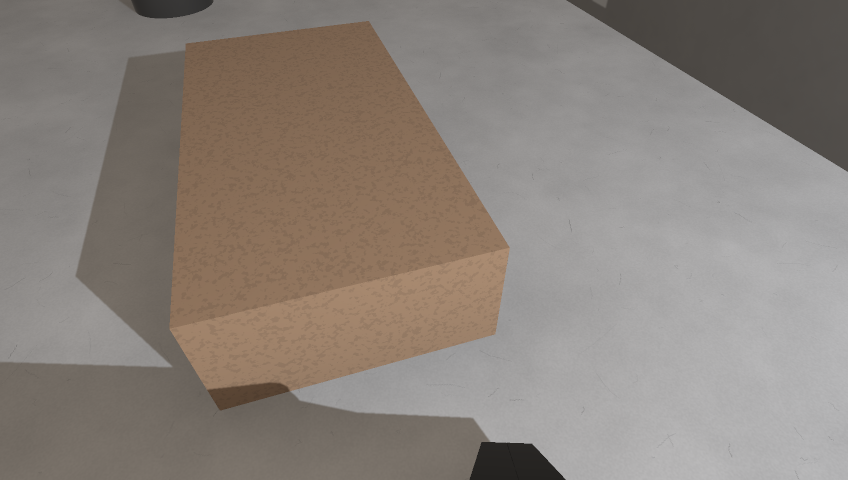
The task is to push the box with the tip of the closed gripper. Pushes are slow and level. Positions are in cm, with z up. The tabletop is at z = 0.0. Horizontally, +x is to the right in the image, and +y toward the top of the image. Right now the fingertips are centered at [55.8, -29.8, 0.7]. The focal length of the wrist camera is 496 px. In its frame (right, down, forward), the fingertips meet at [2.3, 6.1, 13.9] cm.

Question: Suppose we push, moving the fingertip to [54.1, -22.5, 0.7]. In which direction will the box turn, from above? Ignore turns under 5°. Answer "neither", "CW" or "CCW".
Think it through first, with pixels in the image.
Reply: The push goes from [505, 456] to [439, 265].
In the image, it goes mostly up.
The center of mass is at [314, 164]. Projected to the push's height, it's at [319, 191].
The push's line passes right of the center of mass.
Pushing up, right of the center of mass, turns it counterclockwise.
Answer: CCW
